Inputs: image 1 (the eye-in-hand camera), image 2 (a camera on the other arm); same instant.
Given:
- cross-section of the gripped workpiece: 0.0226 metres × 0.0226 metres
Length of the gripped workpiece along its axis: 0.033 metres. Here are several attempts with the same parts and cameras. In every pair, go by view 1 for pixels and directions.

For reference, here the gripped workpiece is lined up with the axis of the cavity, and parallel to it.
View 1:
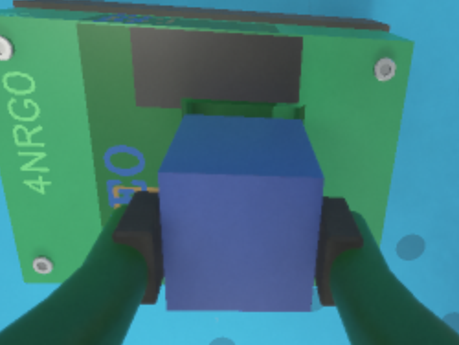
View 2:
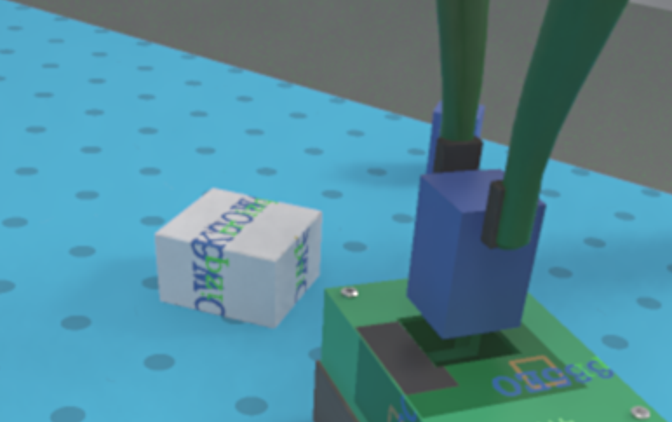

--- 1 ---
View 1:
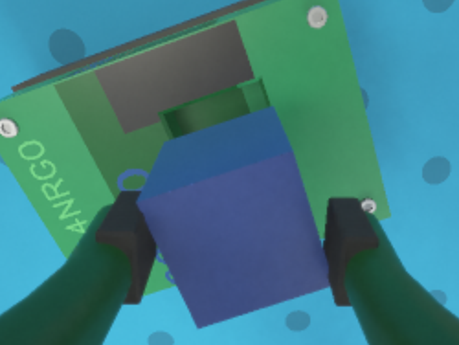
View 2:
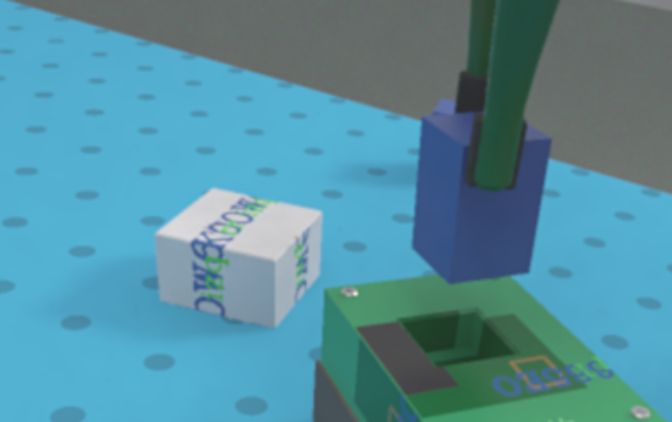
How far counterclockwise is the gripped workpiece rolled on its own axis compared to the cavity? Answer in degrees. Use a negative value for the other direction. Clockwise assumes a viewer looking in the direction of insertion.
-1

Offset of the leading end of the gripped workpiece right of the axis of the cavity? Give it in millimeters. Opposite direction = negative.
2.5
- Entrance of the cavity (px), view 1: (228, 145)
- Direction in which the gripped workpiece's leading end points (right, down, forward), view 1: [-0.11, -0.44, 0.89]

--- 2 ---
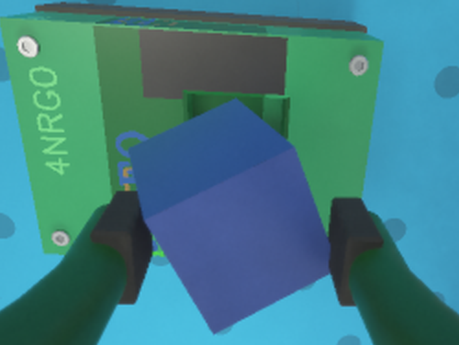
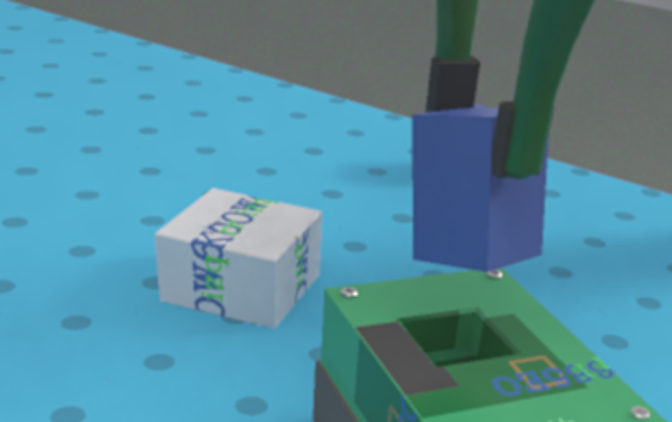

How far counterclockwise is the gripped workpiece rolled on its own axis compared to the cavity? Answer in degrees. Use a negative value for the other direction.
24

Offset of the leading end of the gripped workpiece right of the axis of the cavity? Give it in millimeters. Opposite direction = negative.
-5.5
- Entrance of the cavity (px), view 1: (236, 145)
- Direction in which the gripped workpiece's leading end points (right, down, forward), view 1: [-0.33, -0.45, 0.83]

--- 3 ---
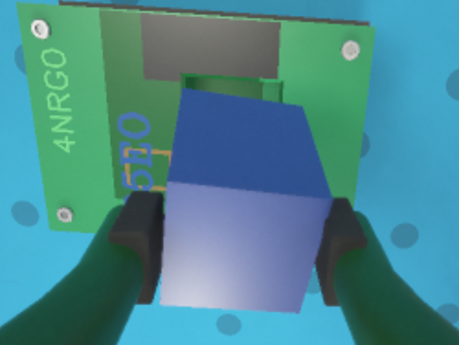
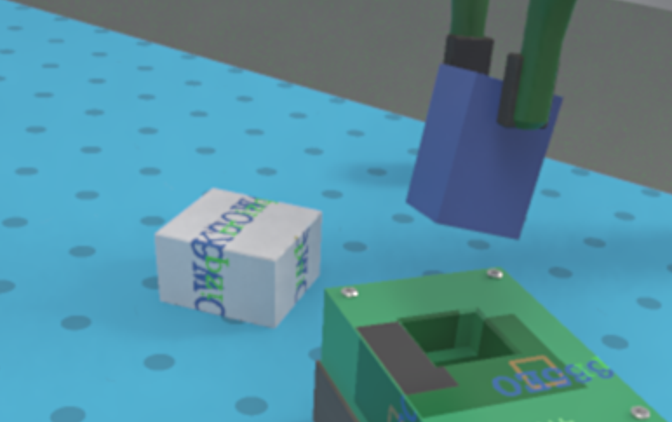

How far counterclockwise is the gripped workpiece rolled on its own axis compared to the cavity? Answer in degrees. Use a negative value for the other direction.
-7

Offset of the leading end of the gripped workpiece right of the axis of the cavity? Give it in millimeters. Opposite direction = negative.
5.3
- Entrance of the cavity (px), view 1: (231, 128)
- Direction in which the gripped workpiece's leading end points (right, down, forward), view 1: [-0.11, -0.62, 0.78]

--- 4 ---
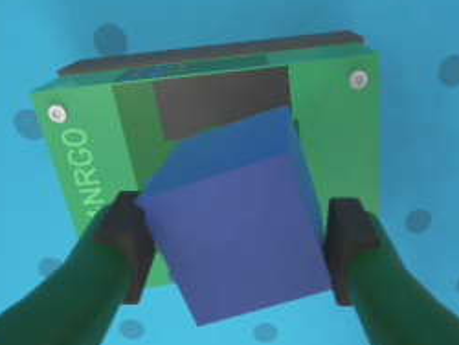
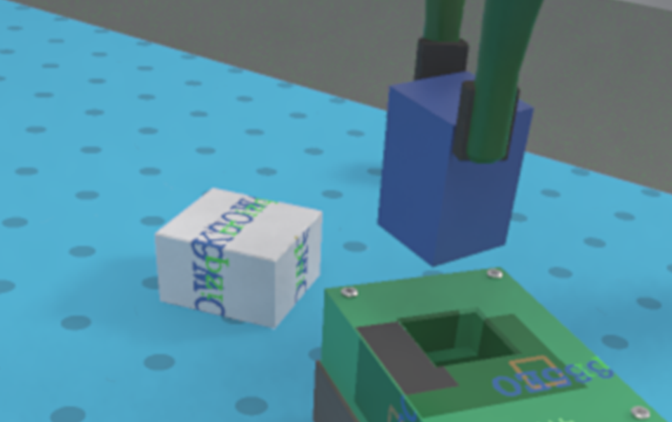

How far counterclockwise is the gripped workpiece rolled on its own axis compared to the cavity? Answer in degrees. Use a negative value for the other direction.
13

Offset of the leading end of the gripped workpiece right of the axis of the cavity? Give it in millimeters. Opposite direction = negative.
-0.6
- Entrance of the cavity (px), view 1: (255, 170)
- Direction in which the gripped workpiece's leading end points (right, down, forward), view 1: [-0.01, -0.45, 0.89]

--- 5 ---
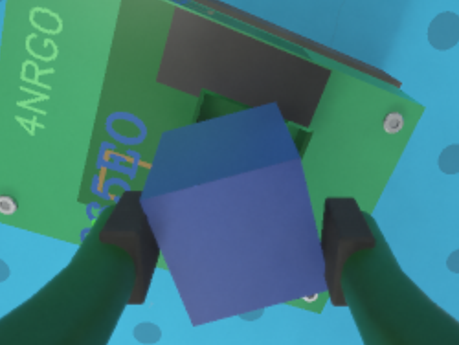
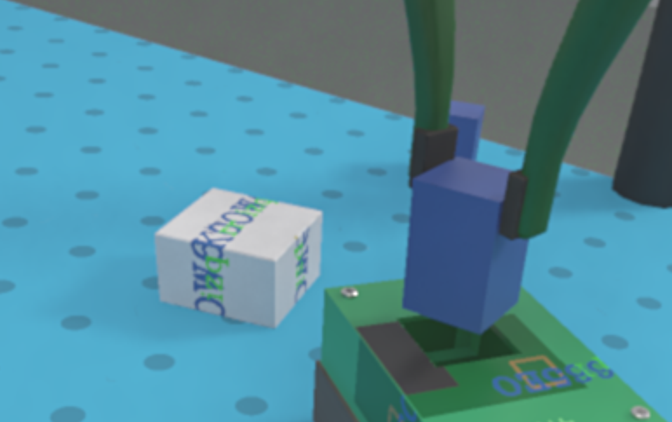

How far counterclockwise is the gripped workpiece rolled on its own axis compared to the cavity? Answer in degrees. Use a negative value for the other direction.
35

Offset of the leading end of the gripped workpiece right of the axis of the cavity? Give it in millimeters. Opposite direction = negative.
-0.9
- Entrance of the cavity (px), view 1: (240, 163)
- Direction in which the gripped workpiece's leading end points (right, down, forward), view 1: [-0.13, -0.48, 0.87]
